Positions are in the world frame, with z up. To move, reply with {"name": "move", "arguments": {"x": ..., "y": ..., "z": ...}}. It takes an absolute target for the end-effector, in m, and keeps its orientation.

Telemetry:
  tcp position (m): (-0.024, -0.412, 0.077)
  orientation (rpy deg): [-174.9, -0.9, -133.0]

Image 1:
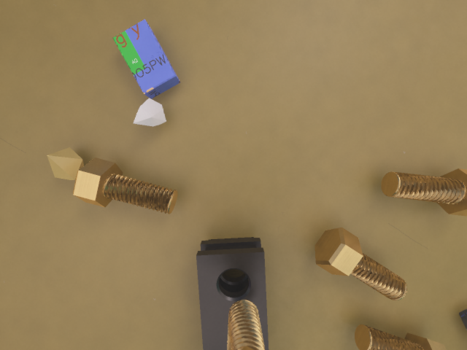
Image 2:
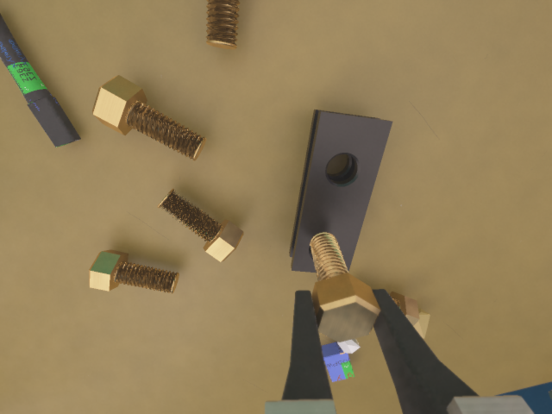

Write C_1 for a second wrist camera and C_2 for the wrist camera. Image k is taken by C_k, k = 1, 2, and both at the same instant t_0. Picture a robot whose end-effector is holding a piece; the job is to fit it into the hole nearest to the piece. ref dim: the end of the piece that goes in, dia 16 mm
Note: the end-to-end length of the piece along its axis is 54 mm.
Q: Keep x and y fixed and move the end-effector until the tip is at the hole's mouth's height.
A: {"name": "move", "arguments": {"x": -0.024, "y": -0.412, "z": 0.068}}

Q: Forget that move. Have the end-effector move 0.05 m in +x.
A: {"name": "move", "arguments": {"x": 0.026, "y": -0.412, "z": 0.077}}
